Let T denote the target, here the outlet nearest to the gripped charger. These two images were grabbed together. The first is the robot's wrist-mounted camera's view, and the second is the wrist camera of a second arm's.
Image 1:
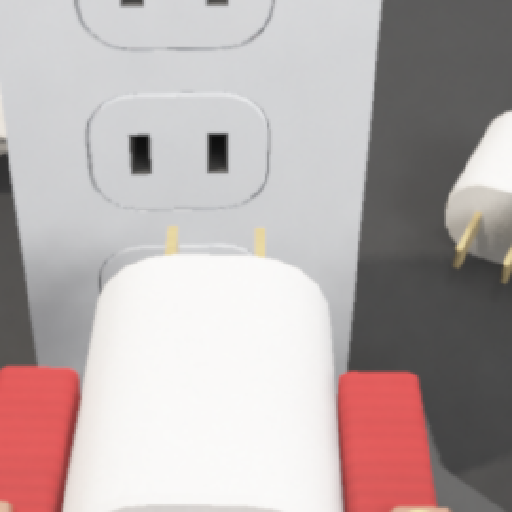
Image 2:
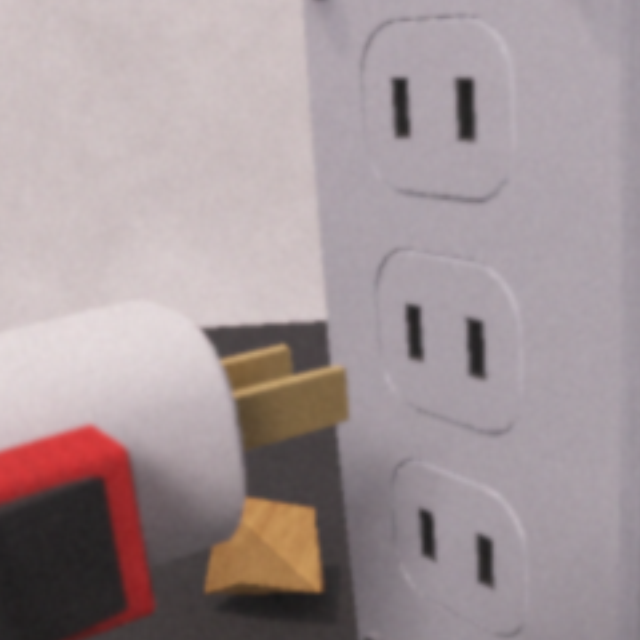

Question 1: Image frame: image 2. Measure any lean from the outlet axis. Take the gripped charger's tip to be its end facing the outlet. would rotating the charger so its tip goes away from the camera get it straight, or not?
yes
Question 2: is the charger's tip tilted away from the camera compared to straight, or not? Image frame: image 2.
no
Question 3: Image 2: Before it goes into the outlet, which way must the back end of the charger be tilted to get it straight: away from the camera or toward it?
The back end must be tilted 3° toward the camera.
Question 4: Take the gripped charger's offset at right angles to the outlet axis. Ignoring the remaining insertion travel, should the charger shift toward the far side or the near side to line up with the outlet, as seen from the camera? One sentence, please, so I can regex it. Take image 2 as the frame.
It should shift toward the far side.
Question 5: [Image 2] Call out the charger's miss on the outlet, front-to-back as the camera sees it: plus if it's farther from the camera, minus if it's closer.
-5.8 mm
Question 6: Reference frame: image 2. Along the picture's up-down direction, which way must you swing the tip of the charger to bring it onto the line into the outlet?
Upward
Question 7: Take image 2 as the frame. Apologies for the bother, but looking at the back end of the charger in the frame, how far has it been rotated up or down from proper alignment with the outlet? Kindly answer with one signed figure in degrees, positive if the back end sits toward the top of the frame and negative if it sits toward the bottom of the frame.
+2°
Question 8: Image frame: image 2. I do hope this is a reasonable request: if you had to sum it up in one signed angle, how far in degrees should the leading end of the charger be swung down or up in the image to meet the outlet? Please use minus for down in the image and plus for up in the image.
+2°
